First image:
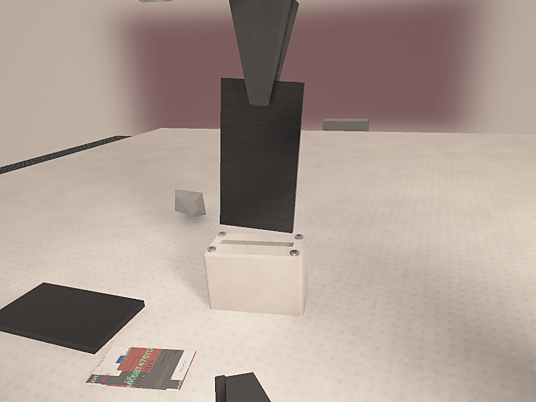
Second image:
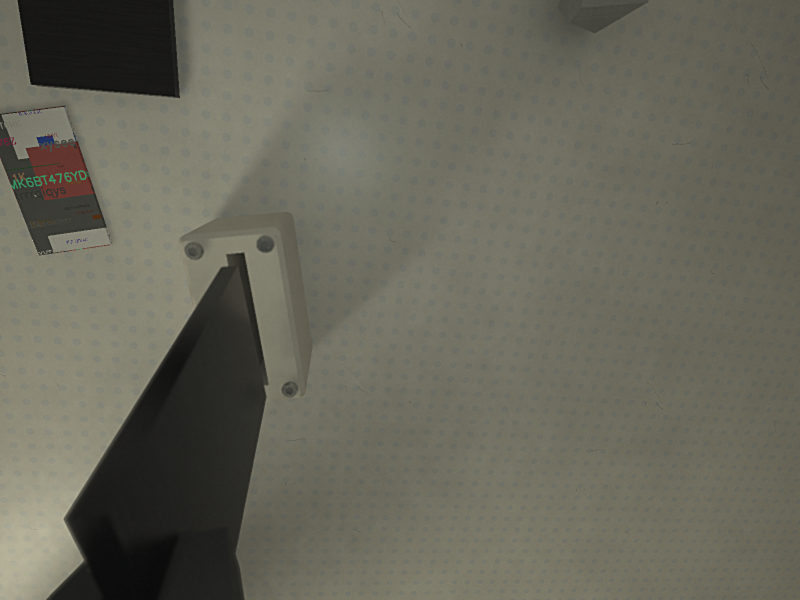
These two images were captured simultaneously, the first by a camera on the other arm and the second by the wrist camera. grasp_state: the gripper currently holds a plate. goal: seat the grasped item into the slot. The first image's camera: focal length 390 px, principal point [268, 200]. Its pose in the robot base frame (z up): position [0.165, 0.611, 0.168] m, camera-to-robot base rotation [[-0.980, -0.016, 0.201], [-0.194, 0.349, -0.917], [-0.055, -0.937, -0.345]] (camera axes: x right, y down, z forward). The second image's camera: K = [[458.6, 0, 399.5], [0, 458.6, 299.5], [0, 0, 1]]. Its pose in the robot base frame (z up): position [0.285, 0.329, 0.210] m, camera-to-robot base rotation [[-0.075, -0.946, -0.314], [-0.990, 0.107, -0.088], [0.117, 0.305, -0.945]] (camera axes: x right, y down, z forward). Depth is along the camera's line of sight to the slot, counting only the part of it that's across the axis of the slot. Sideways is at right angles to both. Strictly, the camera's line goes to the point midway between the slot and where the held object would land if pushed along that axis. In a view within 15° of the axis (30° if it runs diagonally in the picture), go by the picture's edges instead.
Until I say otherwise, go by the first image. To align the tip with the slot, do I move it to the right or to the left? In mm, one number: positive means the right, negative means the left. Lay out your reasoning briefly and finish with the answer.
Tip at [256, 227], slot at [256, 243]
Gap along the axis ≈ 11.7 mm
Pushed straight in, it lands at [257, 242]
Its miss has a component of 1.2 px to the right
Scale that way ≈ 1.41 px/mm
Offset = 1.2 / 1.41 = 0.9 mm
Final answer: -0.9

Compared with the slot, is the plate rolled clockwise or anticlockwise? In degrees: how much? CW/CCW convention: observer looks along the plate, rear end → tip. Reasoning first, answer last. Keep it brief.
Across its tip, its midline runs from [221, 222] to [293, 231]
Matched to the slot, that would run from [221, 222] to [293, 231]
So it's rolled about 0°
Final answer: 0°

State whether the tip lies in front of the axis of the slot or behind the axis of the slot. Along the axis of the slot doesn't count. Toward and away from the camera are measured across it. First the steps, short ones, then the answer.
The first image: tip at [256, 227], slot at [256, 243]
The second image: tip at [245, 335], slot at [248, 322]
Let g be the gap along the axis, d the offset away from the first image's camera, and s the offset to the right in the first image
s ≈ 0.8 mm
In the first image it looks 10.9 mm out along the axis: 0.9 g + 0.44 d = 10.9
In the second image it looks 4.4 mm out along the axis: 0.4 g - 0.71 d + 0.58 s = 4.4
Solving: g = 11.6 mm, d = 1.0 mm
Final answer: behind
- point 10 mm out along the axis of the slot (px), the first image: [255, 230]
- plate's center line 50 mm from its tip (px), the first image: [259, 157]
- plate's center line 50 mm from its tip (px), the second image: [213, 429]
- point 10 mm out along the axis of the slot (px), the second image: [242, 333]
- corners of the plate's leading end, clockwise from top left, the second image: [221, 266], [238, 264], [266, 396], [252, 398]
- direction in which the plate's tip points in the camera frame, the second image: [-0.15, -0.40, 0.91]
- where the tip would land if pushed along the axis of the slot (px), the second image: [251, 324]
